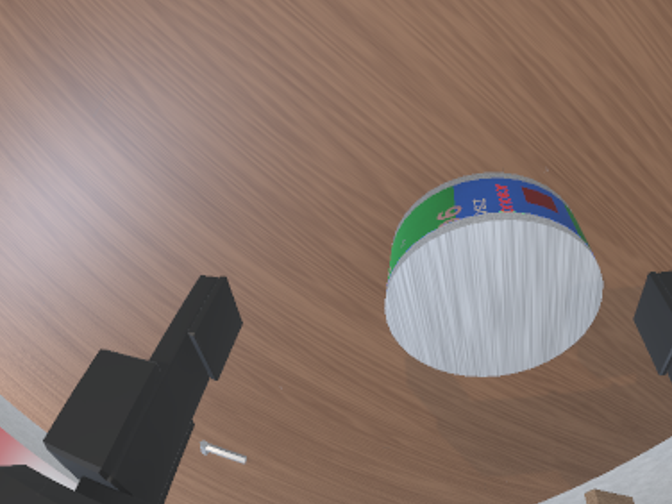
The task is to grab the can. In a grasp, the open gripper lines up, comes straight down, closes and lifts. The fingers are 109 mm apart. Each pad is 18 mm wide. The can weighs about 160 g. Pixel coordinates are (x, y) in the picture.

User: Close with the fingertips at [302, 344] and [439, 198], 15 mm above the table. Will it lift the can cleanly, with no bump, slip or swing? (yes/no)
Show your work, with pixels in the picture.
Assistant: Way in: a finger hits the can at [460, 239].
Answer: no
